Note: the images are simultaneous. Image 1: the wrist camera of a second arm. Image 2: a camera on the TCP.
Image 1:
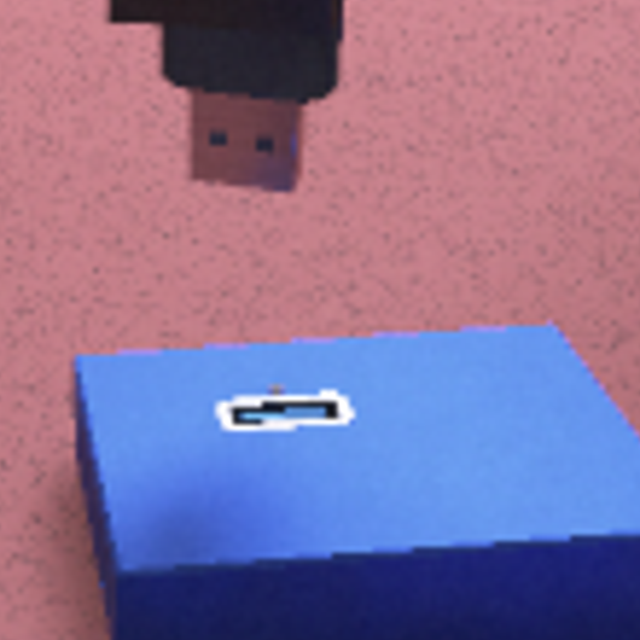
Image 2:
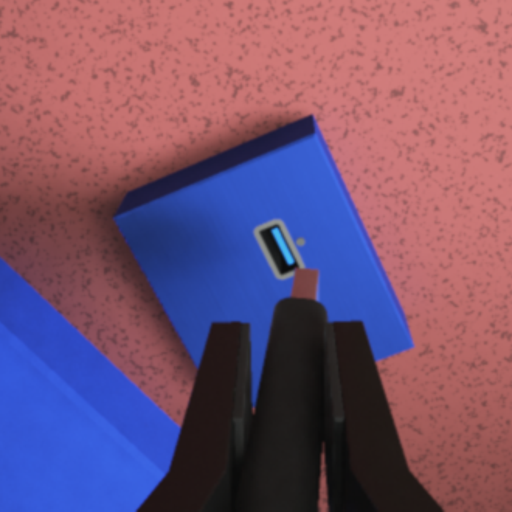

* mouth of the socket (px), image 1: (284, 411)
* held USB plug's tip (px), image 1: (245, 178)
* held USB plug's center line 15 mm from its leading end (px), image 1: (249, 54)
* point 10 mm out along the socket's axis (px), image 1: (285, 331)
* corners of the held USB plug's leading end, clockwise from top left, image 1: (198, 162), (302, 176), (293, 195), (187, 180)
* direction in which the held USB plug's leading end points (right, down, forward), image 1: [0.02, 0.84, 0.55]
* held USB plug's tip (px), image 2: (307, 295)
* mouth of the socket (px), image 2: (279, 249)
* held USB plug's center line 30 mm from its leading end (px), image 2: (289, 438)
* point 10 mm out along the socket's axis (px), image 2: (279, 275)
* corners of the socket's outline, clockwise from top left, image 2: (258, 231), (278, 223), (300, 267), (280, 275)
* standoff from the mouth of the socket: 25.6 mm
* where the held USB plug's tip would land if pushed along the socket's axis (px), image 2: (302, 225)
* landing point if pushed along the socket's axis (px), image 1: (244, 385)
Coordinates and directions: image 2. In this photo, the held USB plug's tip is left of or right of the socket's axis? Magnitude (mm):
right, 5.5 mm
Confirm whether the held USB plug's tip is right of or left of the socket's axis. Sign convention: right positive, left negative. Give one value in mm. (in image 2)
5.5
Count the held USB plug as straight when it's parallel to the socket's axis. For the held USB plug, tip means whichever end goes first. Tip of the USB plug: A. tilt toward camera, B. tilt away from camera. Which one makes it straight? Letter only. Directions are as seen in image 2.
B
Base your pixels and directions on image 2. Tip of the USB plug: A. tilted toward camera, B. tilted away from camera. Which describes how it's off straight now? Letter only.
A
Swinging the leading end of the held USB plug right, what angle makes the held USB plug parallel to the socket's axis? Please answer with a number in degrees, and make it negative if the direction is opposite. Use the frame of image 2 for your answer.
-7
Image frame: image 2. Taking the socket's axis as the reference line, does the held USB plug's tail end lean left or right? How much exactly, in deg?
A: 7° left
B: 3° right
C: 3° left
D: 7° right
A
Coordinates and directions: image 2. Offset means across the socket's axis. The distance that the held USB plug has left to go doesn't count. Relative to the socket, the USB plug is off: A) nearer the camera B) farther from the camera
A
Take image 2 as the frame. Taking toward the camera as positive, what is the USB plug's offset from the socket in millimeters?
5.9 mm
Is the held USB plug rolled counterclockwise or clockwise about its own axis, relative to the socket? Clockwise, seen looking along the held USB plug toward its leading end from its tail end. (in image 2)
clockwise
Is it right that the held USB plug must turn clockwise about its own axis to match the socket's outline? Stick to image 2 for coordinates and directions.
no
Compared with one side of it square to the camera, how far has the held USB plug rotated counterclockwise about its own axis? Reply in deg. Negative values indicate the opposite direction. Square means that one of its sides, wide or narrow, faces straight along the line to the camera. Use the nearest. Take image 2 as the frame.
6
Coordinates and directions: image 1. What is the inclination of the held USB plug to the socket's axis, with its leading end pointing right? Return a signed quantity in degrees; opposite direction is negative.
-2
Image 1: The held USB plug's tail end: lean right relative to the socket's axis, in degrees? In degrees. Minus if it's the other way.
2
